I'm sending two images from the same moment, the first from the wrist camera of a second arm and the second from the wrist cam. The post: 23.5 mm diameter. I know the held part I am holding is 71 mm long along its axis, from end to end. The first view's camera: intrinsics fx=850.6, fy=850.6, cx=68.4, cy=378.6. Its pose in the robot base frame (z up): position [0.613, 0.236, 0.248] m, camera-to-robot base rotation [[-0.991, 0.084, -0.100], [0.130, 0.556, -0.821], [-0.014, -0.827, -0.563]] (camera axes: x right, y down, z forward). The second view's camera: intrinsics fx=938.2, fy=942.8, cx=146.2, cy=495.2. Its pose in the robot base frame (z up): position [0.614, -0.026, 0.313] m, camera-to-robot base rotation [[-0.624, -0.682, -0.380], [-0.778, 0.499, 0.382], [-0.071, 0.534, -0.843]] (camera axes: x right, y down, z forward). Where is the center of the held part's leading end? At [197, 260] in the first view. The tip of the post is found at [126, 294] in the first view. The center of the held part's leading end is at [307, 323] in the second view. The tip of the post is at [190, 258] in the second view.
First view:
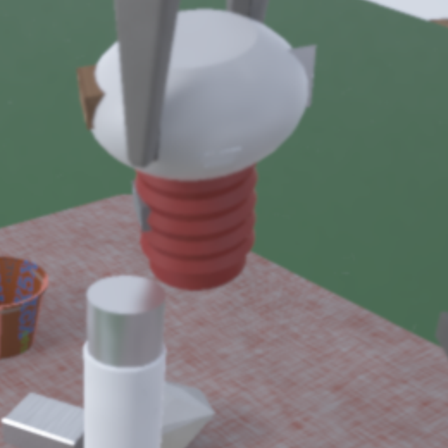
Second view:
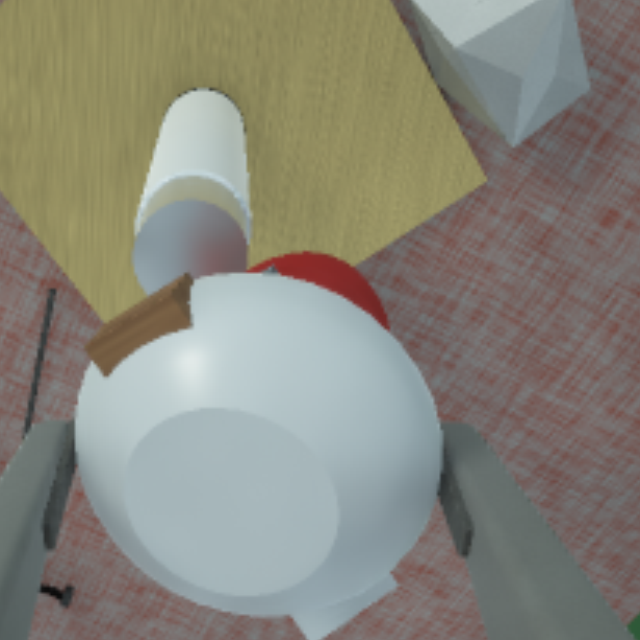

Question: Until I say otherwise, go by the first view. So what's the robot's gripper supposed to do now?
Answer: Swing the held part's back end 5° right and 13° to the far side, pivoting on its leading end. Move the held part 20.8 mm left and 17.3 mm to the near side. Then guide it straight on.
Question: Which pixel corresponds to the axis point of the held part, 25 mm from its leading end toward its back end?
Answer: [195, 192]
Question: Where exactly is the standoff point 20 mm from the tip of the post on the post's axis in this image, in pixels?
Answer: [128, 232]
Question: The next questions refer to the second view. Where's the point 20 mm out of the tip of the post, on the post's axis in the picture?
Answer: [187, 293]
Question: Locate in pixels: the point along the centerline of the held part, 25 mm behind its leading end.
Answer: [285, 374]
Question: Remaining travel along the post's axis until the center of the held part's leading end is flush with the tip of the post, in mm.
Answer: 3.6 mm
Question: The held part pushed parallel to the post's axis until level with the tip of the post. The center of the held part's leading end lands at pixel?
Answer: [306, 316]
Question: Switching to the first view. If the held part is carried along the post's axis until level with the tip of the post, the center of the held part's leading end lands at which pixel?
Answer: [196, 270]
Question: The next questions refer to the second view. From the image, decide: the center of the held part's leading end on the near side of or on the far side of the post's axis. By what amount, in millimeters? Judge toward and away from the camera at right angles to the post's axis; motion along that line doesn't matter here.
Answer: 14.5 mm to the far side
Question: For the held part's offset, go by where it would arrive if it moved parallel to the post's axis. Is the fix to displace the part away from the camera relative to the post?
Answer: No
